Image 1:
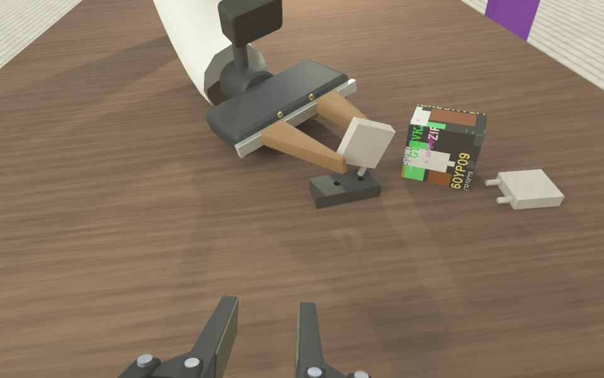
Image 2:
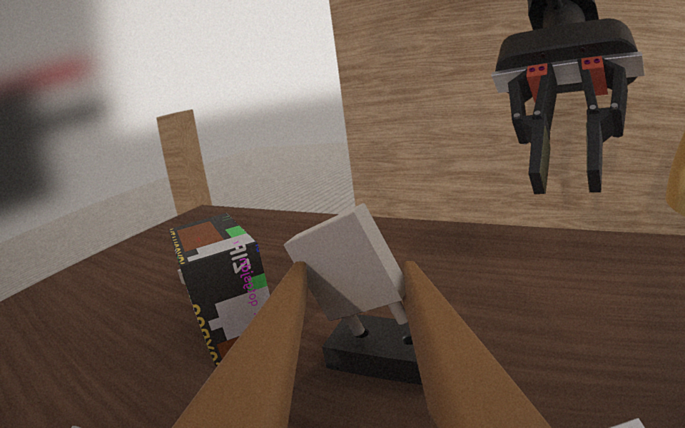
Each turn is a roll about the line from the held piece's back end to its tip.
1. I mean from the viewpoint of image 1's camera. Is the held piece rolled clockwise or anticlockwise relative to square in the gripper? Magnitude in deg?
clockwise, 26 deg

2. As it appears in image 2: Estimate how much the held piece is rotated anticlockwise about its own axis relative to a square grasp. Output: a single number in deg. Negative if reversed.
-26

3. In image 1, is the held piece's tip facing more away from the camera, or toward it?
away

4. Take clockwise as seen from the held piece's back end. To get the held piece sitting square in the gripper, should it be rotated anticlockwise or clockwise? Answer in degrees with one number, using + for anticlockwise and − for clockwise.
26

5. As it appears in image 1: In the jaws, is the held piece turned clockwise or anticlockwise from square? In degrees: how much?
clockwise, 26 deg
